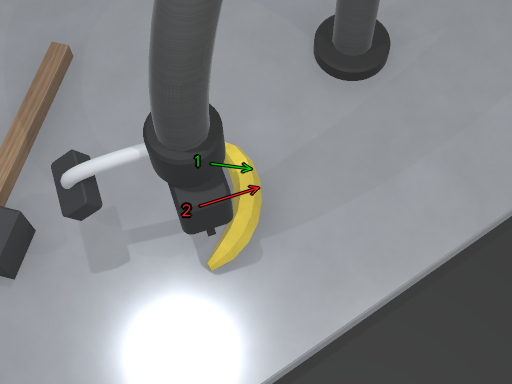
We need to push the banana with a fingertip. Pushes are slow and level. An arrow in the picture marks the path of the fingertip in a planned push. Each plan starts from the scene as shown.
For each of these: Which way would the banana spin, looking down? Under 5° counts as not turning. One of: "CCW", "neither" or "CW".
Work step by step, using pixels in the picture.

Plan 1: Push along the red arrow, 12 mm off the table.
Center of mass: (239, 200)
Path: (199, 206) to (258, 187)
Looking along the push, its line passes 8 mm left of the center of mass.
Pushing on the left turns it clockwise.
Answer: CW

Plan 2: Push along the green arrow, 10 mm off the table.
Center of mass: (239, 200)
Path: (211, 163) to (250, 168)
Looking along the push, its line passes 40 mm left of the center of mass.
Pushing on the left turns it clockwise.
Answer: CW
